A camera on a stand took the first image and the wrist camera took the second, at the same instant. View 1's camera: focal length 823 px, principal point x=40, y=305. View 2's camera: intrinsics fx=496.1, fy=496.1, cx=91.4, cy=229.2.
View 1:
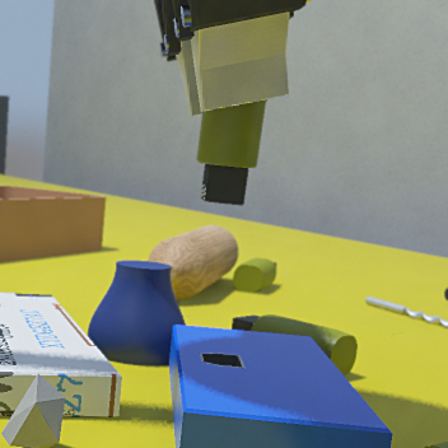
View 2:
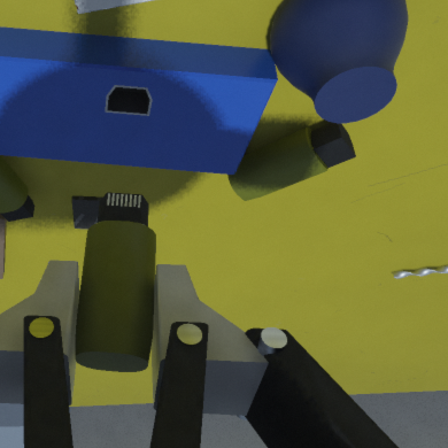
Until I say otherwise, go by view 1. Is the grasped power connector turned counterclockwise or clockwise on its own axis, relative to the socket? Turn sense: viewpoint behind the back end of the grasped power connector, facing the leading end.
Counterclockwise
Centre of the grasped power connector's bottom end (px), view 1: x=220, y=201
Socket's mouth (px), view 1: x=221, y=359
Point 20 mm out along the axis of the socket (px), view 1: x=229, y=287
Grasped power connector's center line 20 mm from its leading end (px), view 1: x=231, y=123
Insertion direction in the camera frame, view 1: [-0.06, 0.98, 0.20]
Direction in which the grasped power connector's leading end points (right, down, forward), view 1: [-0.09, 0.97, 0.22]
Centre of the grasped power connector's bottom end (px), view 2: x=124, y=203
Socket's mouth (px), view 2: x=128, y=100
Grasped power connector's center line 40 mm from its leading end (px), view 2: x=111, y=358
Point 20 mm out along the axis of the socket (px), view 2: x=126, y=149
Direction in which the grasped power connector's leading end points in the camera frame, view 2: [0.10, -0.85, 0.51]
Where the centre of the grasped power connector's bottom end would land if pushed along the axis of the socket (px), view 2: x=129, y=88
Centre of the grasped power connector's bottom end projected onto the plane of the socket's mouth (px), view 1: x=204, y=358
